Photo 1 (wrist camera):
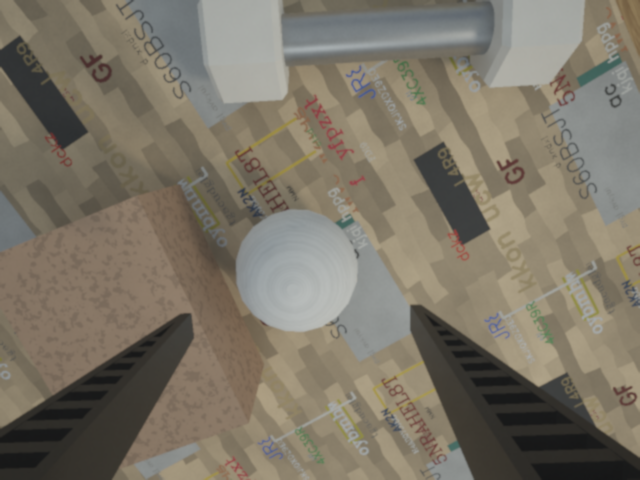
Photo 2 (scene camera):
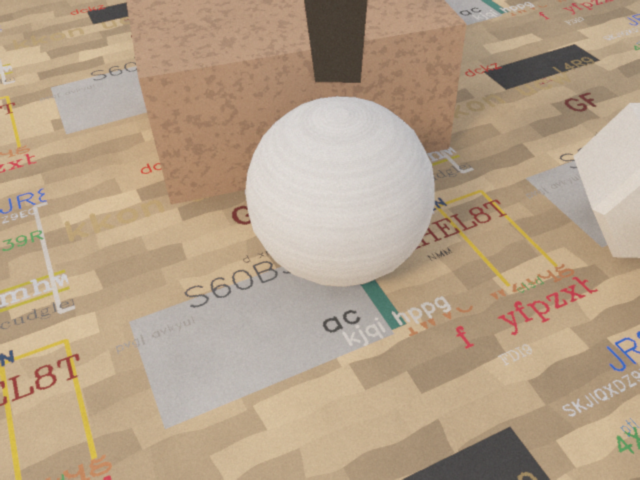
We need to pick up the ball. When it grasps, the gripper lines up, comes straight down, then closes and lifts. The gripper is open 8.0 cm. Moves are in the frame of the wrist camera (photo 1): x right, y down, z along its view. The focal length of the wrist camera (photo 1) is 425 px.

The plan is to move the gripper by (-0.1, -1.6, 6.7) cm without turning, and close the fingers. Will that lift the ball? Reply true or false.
true

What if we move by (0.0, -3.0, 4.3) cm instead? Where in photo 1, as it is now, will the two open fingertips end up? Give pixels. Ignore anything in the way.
(221, 244) and (391, 237)

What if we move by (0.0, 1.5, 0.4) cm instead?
(196, 361) and (407, 354)

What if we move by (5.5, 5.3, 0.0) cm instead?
(342, 468) and (560, 461)

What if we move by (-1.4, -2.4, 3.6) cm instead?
(186, 256) and (362, 249)
